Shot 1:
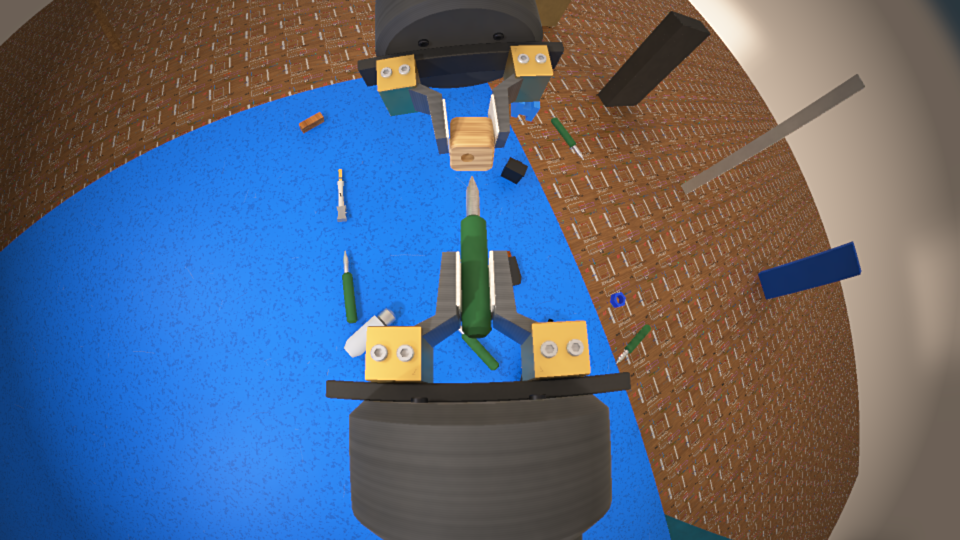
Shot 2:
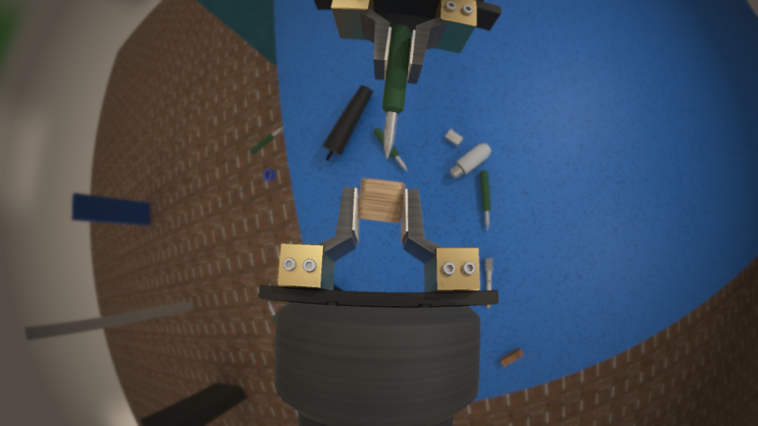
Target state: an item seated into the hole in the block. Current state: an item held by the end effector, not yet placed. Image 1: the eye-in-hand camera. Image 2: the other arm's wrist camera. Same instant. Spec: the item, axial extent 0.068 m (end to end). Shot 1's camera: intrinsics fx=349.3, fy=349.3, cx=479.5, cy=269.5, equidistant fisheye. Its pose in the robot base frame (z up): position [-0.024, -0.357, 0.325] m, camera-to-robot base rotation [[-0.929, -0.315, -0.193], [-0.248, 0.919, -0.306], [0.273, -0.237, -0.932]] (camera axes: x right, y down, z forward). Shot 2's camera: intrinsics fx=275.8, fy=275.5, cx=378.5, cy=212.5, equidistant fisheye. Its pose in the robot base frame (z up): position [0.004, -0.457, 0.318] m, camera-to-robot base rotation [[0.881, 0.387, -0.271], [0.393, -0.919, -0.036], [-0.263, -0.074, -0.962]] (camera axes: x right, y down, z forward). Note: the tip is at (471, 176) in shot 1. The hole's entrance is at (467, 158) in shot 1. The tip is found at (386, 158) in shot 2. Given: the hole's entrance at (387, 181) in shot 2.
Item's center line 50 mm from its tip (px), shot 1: (475, 286)
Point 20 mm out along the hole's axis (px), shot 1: (468, 195)
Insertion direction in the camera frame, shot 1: [-0.03, -0.93, 0.35]
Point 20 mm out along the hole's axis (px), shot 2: (393, 138)
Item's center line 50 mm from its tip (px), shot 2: (398, 58)
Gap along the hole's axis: 1.0 cm
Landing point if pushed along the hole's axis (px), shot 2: (384, 180)
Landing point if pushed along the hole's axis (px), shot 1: (471, 157)

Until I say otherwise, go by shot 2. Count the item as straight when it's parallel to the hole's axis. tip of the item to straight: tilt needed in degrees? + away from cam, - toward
-4.0°

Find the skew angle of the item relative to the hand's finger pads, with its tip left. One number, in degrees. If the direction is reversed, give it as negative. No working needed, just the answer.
-0.4
